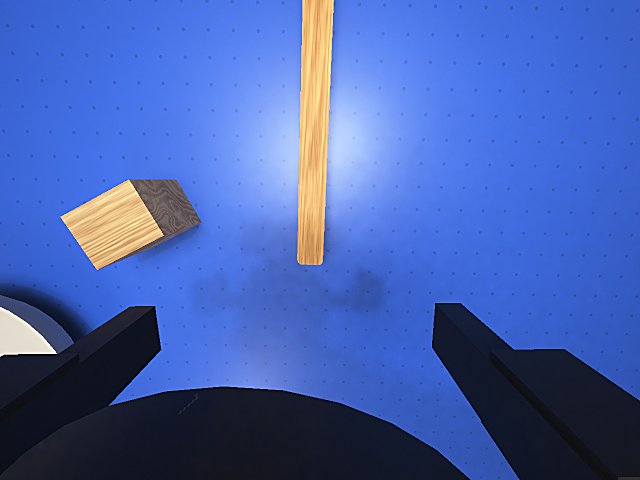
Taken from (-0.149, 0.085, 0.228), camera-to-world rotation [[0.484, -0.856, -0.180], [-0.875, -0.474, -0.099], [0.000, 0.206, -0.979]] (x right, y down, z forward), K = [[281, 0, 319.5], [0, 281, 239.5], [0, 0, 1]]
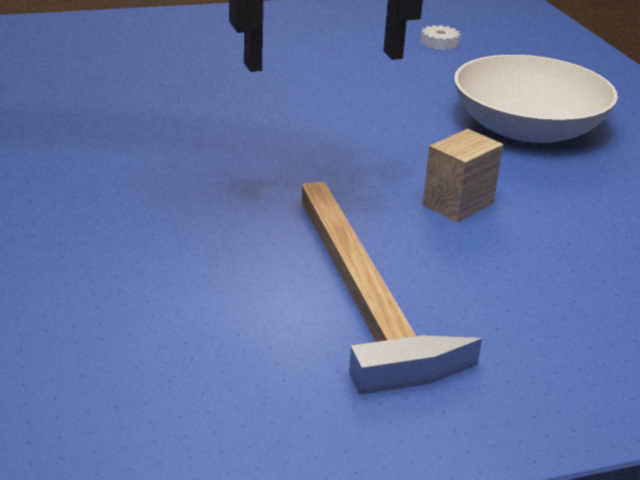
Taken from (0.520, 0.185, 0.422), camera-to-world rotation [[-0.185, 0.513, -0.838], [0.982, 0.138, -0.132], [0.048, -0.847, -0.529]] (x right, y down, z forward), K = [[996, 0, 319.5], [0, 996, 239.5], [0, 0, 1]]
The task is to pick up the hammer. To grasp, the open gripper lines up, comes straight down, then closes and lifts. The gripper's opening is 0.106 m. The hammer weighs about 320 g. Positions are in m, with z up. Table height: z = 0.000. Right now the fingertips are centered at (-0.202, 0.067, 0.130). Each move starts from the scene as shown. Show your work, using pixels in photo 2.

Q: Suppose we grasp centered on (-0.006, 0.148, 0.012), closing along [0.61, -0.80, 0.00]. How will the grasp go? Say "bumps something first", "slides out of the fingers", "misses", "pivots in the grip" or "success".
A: Open fingertips: (310, 368) and (448, 329)
Their height above the table: 0.012 m
Way in: clear.
The fingers overlap it by 0.011 m from their tips.
Width at the pads: 0.052 m
Once gripped, the pads press on it about 10° from head-on.
Weight: about 320 g
Center of mass: (397, 346), 0.010 m horizontally from the middle of where it's gripped
The pads can hold that.
Answer: success

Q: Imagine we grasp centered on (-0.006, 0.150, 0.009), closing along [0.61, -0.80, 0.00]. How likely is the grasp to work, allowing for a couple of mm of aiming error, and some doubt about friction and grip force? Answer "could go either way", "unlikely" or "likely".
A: Open fingertips: (313, 373) and (451, 333)
Their height above the table: 0.009 m
Way in: clear.
The fingers overlap it by 0.014 m from their tips.
Width at the pads: 0.052 m
Once gripped, the pads press on it about 10° from head-on.
Weight: about 320 g
Center of mass: (397, 346), 0.010 m horizontally from the middle of where it's gripped
The pads can hold that.
Answer: likely

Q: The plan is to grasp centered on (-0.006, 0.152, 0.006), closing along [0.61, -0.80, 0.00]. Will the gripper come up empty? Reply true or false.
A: Open fingertips: (317, 376) and (454, 337)
Their height above the table: 0.006 m
Way in: clear.
The fingers overlap it by 0.017 m from their tips.
Width at the pads: 0.054 m
Once gripped, the pads press on it about 10° from head-on.
Weight: about 320 g
Center of mass: (397, 346), 0.010 m horizontally from the middle of where it's gripped
The pads can hold that.
Answer: false

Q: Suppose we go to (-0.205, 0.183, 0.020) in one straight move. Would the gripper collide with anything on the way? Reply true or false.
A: Path of the gripper's tip: (324, 61) to (457, 201)
Height above the table: 0.130 m to 0.020 m
After 0.107 m, a finger hits the block at (473, 147).
Answer: true

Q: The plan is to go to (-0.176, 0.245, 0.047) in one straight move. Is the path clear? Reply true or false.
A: Path of the gripper's tip: (324, 61) to (538, 200)
Height above the table: 0.130 m to 0.047 m
Nothing is in the way.
Answer: true
